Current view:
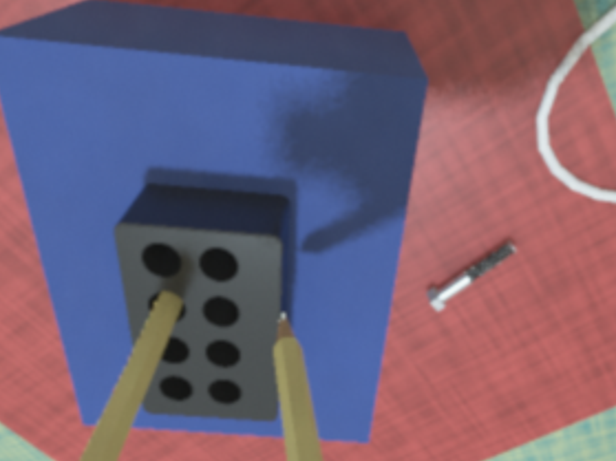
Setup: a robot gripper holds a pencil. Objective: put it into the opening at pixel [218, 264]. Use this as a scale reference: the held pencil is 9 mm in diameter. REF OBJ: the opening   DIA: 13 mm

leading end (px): (282, 313)
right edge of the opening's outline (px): (238, 270)
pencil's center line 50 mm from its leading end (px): (298, 414)
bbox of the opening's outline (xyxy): [198, 246, 238, 282]
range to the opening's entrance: 19.5 cm
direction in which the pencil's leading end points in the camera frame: [-0.17, -0.61, 0.78]
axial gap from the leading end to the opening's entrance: 1.7 mm
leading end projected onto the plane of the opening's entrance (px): (282, 311)
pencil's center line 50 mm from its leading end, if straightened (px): (266, 415)
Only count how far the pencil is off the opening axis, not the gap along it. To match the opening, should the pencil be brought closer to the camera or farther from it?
Closer
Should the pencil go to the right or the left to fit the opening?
It should go to the left.
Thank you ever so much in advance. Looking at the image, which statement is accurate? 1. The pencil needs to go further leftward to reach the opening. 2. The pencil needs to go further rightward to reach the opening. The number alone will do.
1
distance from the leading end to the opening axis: 26.4 mm
